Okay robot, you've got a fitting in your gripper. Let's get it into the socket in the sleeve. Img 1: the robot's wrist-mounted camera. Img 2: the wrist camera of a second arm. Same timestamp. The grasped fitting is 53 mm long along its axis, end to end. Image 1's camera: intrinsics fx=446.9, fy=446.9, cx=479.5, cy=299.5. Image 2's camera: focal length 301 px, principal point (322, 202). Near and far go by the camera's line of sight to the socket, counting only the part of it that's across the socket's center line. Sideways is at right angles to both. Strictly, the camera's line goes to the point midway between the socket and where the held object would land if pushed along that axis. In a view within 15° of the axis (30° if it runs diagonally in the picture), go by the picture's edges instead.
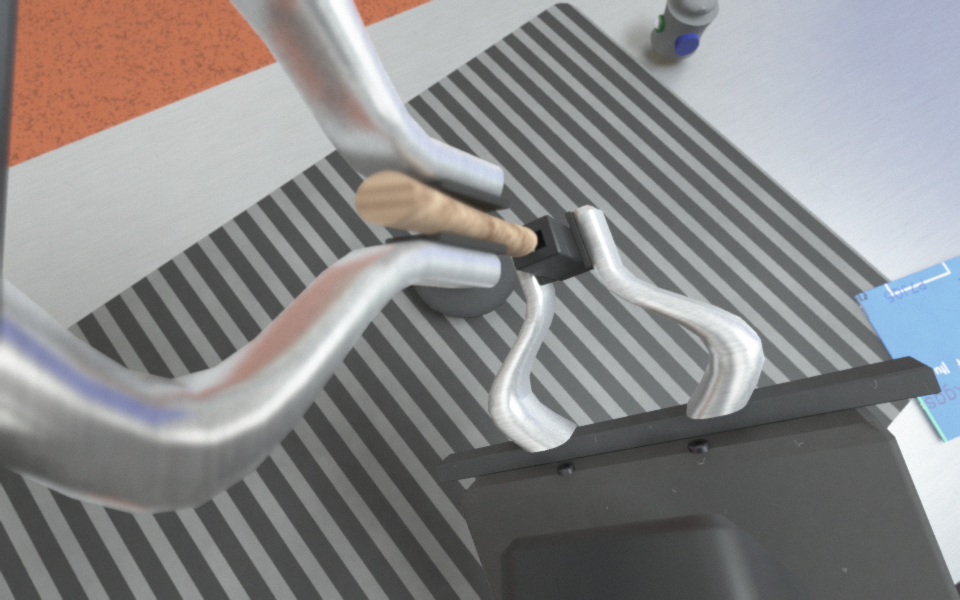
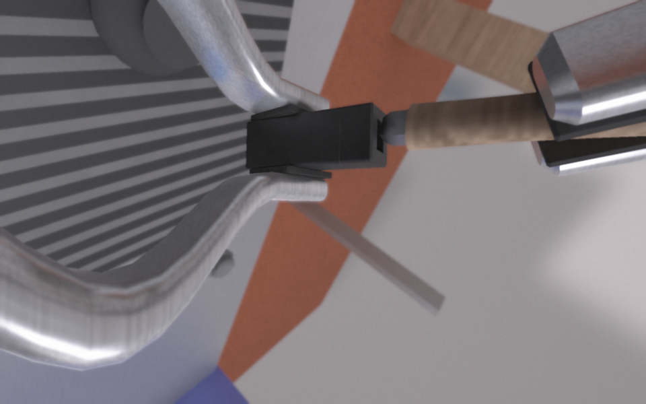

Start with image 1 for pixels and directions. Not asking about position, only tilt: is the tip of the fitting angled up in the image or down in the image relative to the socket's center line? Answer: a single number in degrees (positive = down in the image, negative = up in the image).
-1

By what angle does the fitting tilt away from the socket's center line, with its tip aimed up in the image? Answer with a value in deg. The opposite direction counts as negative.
1

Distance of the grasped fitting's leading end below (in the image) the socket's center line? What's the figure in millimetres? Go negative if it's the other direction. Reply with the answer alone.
0.9

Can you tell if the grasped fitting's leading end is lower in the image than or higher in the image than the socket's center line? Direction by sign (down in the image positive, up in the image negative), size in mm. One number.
0.9

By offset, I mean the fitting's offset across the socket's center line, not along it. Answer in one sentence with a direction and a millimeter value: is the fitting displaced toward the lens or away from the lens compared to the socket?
It is displaced 1.0 mm away from the lens.

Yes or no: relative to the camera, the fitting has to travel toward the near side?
Yes

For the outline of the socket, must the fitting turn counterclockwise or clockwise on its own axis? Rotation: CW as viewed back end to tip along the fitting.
Counterclockwise

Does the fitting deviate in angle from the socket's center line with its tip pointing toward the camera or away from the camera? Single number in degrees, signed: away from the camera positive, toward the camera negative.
4
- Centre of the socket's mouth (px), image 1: (531, 242)
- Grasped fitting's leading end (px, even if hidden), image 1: (525, 244)
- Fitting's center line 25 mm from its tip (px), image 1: (479, 229)
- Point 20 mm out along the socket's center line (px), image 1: (492, 226)
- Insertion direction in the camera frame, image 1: [0.48, 0.04, 0.87]
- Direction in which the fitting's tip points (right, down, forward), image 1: [0.43, 0.00, 0.90]
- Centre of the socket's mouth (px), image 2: (380, 136)
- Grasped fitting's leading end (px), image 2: (383, 129)
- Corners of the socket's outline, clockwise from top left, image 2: (377, 119), (384, 124), (383, 152), (376, 149)
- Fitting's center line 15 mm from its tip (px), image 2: (463, 122)
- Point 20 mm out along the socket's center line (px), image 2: (492, 125)
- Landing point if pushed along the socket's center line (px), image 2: (380, 129)
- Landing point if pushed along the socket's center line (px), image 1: (526, 244)
